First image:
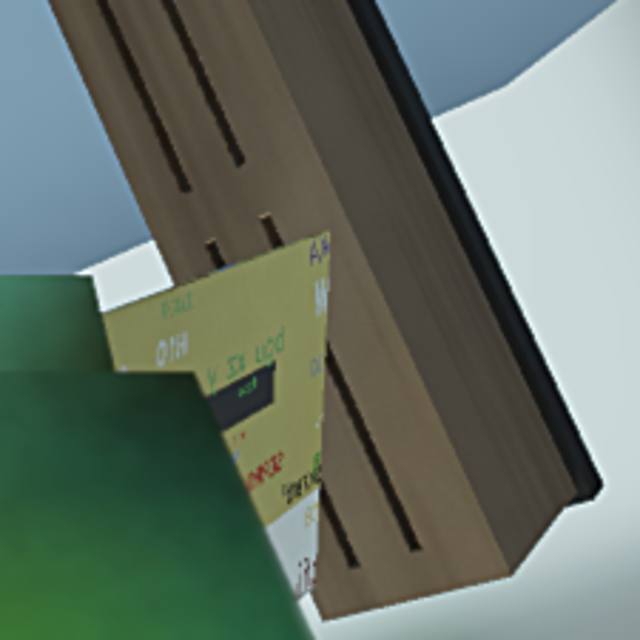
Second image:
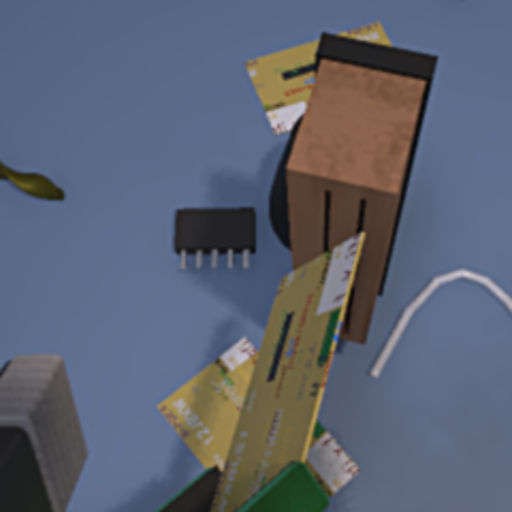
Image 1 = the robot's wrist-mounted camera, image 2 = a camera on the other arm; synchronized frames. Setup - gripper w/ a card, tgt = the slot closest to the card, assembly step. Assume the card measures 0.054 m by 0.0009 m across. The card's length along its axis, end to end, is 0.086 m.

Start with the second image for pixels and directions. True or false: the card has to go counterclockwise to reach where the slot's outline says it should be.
True.

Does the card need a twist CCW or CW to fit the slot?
It needs a 29° twist CCW.

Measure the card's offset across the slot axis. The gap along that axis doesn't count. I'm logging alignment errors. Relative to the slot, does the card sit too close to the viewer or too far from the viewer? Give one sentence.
It sits too close to the viewer.

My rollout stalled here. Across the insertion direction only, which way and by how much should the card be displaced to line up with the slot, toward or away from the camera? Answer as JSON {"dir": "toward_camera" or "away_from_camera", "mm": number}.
{"dir": "away_from_camera", "mm": 2.5}
